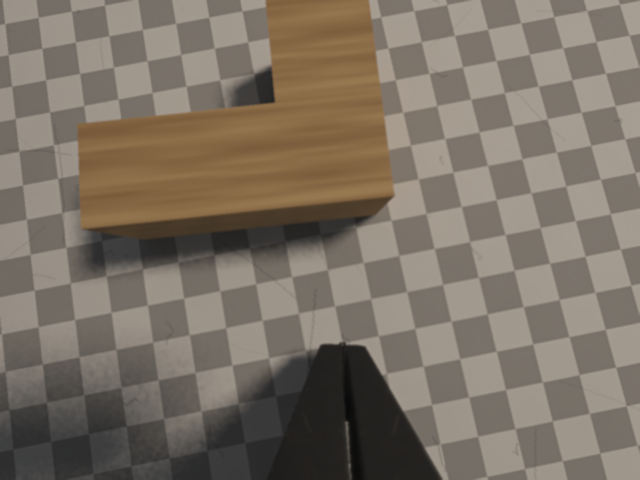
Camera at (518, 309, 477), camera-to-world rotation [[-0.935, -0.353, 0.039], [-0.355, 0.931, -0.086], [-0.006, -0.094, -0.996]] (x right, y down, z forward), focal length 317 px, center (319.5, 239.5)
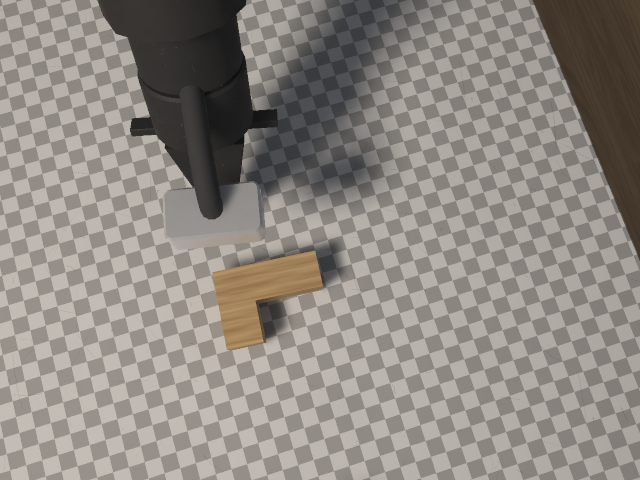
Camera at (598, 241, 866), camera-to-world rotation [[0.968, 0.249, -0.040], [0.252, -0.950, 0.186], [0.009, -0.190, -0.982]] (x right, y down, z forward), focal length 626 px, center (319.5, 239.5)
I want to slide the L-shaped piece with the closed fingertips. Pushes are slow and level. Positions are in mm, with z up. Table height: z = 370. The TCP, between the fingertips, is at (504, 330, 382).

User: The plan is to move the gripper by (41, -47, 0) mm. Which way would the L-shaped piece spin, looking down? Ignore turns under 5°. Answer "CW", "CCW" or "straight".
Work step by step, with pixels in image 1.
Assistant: The push goes from (341, 353) to (269, 156).
In image 1, it goes mostly up.
The center of mass is at (268, 146).
The push's line passes through the center of mass.
Pushing up, through the center of mass, slides it with almost no turn.
Answer: straight

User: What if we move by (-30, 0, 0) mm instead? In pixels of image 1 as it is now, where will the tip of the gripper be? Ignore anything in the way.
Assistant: (440, 392)

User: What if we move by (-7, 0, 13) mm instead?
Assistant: (371, 376)
